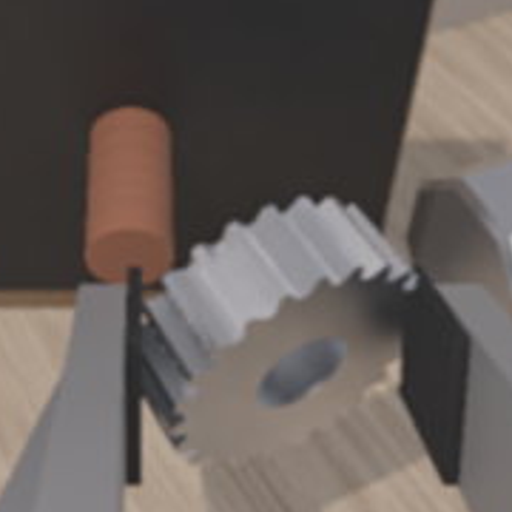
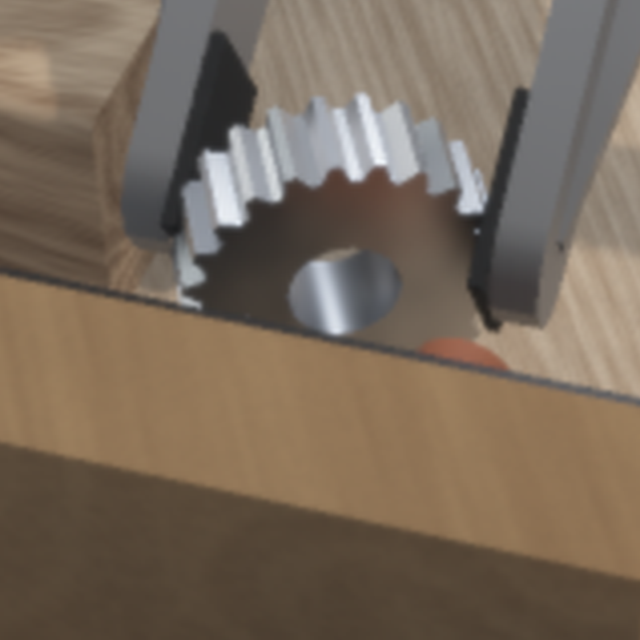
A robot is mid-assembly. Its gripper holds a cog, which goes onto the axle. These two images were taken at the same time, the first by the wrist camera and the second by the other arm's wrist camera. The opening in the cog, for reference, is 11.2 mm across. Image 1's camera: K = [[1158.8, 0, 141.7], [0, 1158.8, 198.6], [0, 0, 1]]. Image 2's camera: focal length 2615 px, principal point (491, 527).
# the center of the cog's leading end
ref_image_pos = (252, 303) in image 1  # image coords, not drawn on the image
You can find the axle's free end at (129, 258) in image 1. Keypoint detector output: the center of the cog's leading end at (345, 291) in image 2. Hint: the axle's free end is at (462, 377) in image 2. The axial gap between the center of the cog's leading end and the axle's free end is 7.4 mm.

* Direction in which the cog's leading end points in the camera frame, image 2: [0.21, 0.74, -0.64]
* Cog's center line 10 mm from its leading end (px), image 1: (299, 369)
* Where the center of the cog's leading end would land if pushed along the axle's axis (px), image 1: (248, 254)

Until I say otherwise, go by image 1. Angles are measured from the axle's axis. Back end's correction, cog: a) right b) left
b

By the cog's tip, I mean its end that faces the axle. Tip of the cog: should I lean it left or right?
Right.
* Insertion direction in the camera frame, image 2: [-0.26, 0.73, -0.63]
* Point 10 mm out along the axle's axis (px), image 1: (128, 326)
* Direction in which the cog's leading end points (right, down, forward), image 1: [-0.45, -0.66, 0.61]
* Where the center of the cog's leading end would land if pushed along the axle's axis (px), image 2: (322, 343)
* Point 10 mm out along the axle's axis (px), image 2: (489, 306)

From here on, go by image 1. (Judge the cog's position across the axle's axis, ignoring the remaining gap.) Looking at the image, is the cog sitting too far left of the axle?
No

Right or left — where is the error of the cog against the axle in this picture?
Right
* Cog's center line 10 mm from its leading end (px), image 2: (328, 223)
